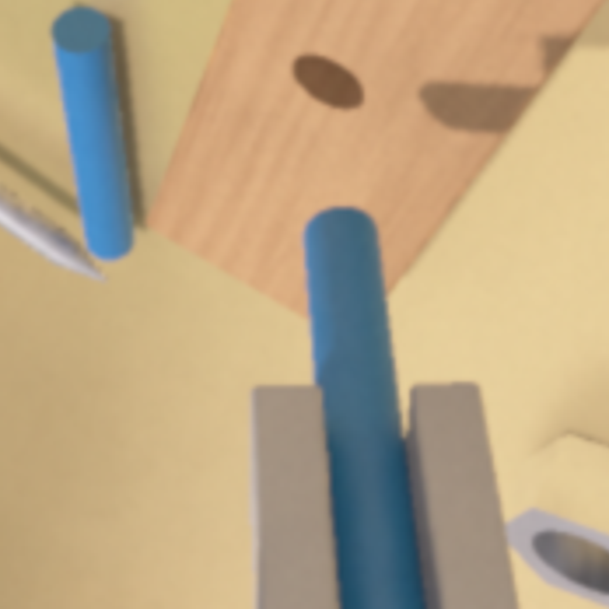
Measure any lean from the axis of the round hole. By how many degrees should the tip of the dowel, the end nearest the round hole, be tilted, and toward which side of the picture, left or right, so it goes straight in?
21° to the right
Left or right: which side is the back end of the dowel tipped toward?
Right
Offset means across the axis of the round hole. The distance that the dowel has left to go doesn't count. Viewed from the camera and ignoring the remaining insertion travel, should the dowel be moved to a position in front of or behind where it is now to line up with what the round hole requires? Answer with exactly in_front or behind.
behind
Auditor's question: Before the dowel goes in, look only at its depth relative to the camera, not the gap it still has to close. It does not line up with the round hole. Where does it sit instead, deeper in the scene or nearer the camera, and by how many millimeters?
Nearer the camera, 4.3 mm
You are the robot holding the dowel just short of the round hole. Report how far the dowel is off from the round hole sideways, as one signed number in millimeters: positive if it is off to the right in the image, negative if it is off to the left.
+5.9 mm
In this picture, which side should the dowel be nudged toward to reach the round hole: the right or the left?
It should be nudged toward the left.
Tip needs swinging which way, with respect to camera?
Toward the camera.
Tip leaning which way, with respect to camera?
Away from the camera.
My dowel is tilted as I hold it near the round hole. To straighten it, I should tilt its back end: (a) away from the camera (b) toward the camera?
a
